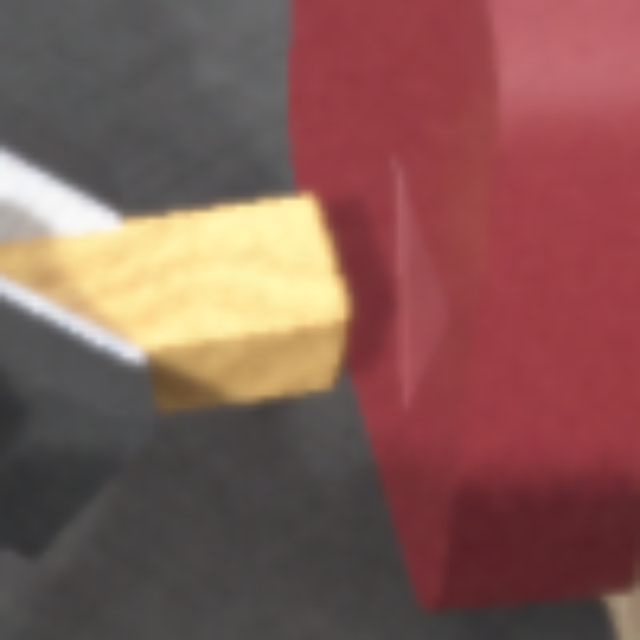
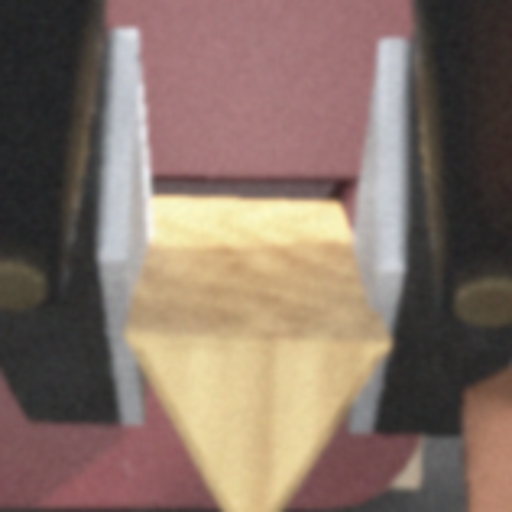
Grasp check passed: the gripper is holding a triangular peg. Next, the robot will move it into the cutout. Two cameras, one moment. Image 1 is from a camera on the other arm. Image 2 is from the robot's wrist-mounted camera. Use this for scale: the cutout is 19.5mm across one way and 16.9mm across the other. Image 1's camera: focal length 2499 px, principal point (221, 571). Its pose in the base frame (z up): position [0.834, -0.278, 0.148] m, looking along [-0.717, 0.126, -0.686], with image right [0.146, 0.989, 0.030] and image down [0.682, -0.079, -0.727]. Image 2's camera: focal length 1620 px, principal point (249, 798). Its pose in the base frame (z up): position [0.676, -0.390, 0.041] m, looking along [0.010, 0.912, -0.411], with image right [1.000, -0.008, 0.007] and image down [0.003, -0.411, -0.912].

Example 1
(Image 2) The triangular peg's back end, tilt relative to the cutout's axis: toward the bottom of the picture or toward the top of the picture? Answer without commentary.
Down
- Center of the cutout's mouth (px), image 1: (414, 295)
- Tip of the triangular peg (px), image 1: (338, 300)
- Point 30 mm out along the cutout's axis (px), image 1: (44, 319)
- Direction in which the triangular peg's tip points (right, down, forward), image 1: [0.99, -0.15, 0.07]
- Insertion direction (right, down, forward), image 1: [0.99, -0.08, 0.13]
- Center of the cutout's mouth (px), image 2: (242, 248)
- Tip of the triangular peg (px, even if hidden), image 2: (244, 254)
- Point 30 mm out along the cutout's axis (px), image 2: (243, 289)
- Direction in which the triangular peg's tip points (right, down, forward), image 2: [-0.02, -0.49, 0.87]
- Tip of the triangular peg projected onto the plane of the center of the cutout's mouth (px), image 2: (243, 247)
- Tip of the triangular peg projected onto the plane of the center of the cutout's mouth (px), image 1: (415, 294)

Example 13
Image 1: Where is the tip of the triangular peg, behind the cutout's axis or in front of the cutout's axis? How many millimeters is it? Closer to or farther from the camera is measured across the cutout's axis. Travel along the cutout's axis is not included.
0.2 mm in front
